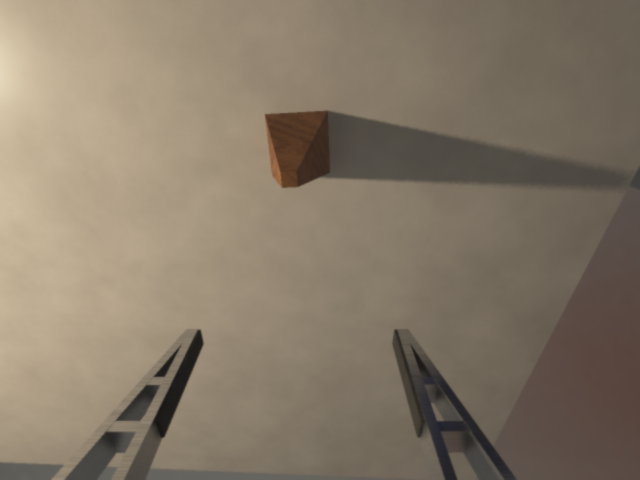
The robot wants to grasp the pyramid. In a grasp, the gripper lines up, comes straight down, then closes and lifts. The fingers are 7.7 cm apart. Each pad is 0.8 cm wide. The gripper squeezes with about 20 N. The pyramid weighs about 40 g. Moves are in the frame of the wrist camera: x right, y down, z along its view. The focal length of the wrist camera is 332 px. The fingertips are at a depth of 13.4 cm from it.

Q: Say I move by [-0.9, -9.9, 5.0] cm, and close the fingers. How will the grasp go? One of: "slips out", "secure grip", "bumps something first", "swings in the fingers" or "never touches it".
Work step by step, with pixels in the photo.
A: Open fingertips: [219, 131] and [357, 131]
Their height above the table: 5.3 cm
Way in: clear.
Between the pads: nothing. They close 0.2 cm to the side of it.
Answer: never touches it
